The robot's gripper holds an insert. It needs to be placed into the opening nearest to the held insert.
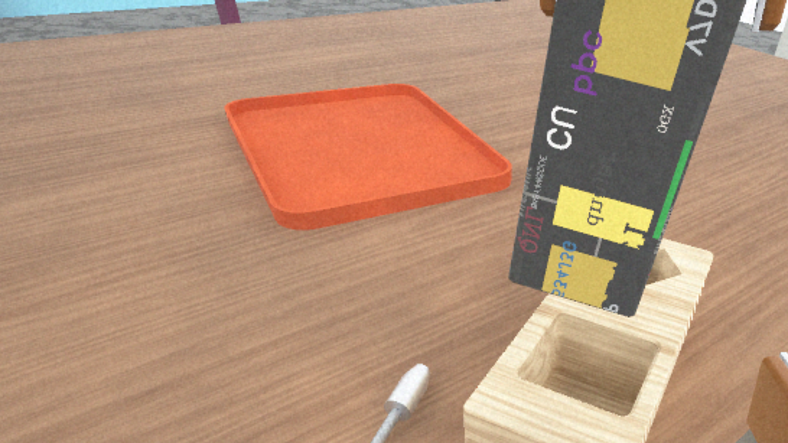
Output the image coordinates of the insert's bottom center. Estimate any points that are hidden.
[581, 271]

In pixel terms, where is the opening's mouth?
[590, 357]

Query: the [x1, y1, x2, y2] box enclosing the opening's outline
[514, 309, 660, 416]

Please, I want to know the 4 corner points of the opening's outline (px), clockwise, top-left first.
[560, 309], [660, 342], [628, 416], [514, 373]

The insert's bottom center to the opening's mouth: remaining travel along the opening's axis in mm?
32.3 mm

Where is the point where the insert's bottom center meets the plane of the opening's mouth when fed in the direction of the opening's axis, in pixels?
[569, 352]

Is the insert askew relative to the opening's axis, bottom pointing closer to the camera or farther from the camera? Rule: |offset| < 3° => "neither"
Closer

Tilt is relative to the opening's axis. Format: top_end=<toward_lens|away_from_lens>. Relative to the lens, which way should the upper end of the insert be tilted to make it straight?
top_end=toward_lens

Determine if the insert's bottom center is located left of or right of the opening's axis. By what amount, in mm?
7.2 mm left

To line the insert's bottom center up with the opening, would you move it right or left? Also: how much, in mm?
7.2 mm right

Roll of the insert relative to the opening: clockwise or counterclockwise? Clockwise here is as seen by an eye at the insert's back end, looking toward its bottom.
Counterclockwise

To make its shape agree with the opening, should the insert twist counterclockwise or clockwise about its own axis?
Clockwise

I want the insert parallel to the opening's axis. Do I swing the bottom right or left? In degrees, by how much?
5.4° right

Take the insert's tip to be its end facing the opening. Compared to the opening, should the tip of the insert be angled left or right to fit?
Right.

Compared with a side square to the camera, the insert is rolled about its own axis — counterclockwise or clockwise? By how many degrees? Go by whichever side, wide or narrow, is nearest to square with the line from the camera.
4.1° clockwise
